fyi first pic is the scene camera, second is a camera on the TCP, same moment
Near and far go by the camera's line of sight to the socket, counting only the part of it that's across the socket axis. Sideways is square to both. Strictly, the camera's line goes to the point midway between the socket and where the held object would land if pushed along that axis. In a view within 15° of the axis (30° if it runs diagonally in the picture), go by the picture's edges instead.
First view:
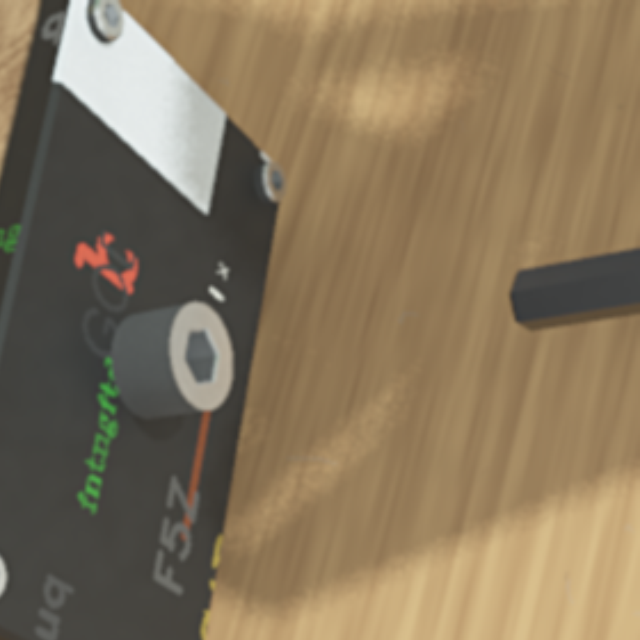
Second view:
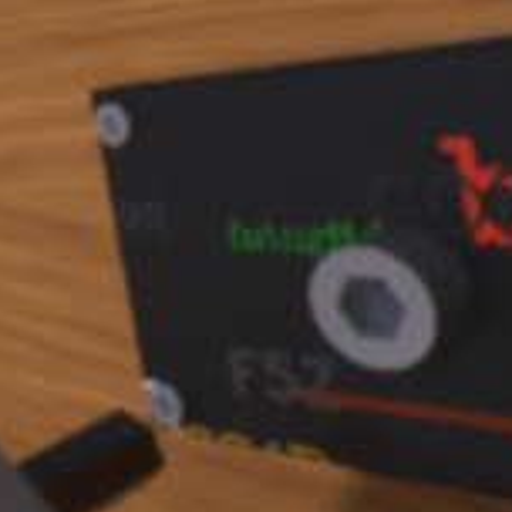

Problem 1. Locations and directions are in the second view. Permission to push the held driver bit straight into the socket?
Not yet. Turn the held driver bit 18 deg counterclockwise, as seen from its tail end. Then slide it straight in.
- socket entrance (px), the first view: [202, 356]
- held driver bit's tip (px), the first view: [520, 301]
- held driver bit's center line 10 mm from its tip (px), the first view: [608, 286]
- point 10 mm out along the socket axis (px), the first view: [265, 345]
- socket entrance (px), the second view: [369, 307]
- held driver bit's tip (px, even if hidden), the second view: [136, 444]
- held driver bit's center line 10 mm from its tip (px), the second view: [65, 485]
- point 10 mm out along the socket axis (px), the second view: [325, 333]
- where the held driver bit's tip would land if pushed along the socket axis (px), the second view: [370, 309]
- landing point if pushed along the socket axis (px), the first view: [203, 356]
